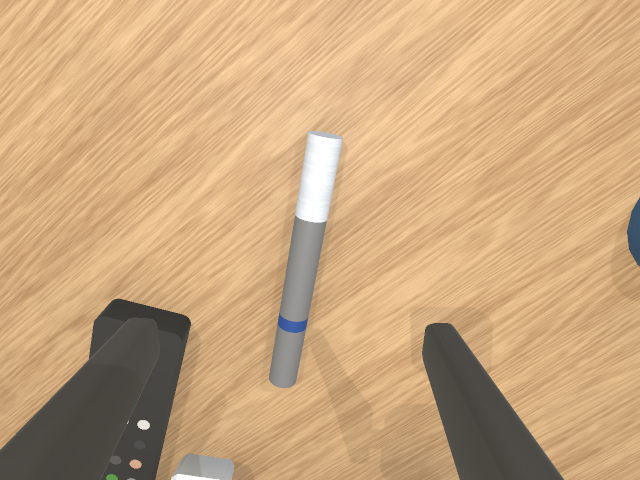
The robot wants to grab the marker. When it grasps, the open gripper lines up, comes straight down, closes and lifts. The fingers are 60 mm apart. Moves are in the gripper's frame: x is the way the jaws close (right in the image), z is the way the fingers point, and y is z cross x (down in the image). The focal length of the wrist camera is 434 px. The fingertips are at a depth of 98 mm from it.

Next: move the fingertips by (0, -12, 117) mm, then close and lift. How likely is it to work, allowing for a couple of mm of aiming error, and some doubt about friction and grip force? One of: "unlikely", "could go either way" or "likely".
could go either way

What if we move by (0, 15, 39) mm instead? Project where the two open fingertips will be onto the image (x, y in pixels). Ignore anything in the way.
(204, 306) and (390, 309)

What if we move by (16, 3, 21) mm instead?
(245, 303) and (463, 307)

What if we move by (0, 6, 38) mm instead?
(202, 282) and (393, 285)

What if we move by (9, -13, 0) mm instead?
(194, 286) and (472, 291)
